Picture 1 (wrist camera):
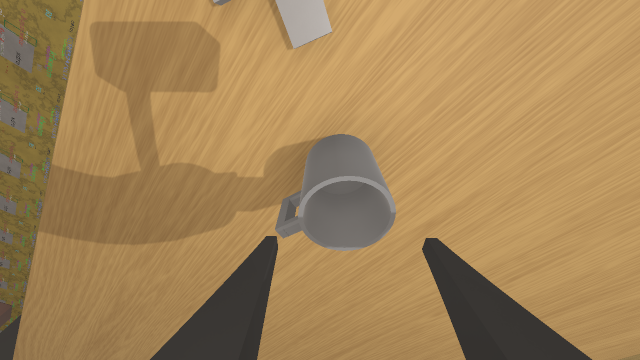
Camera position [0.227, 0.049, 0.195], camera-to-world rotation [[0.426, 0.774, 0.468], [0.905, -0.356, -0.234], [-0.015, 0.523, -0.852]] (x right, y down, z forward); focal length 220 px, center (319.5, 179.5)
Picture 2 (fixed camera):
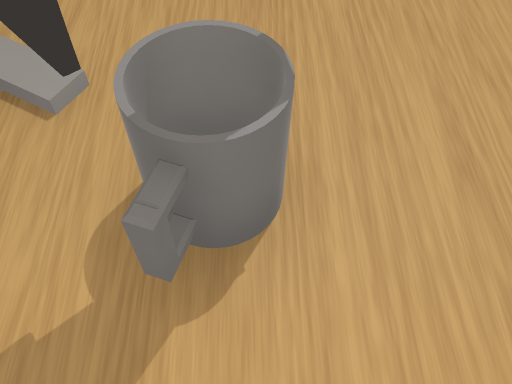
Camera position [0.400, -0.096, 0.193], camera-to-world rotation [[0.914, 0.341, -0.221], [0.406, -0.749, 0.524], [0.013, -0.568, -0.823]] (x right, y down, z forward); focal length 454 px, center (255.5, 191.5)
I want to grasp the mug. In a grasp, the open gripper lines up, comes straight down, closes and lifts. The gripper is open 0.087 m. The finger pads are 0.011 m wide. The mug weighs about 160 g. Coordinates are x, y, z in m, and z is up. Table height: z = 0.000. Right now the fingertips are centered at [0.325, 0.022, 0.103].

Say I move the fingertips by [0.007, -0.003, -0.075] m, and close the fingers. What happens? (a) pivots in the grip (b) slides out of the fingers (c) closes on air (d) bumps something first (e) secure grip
e

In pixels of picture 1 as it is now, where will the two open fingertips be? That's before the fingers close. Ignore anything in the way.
[293, 185] and [389, 186]

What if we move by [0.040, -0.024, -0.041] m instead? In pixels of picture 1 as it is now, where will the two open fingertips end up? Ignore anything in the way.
[285, 242] and [386, 244]

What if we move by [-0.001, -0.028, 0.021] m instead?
[224, 284] and [385, 286]

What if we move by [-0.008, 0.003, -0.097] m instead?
[294, 157] and [385, 158]

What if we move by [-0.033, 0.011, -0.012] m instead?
[267, 181] and [423, 182]
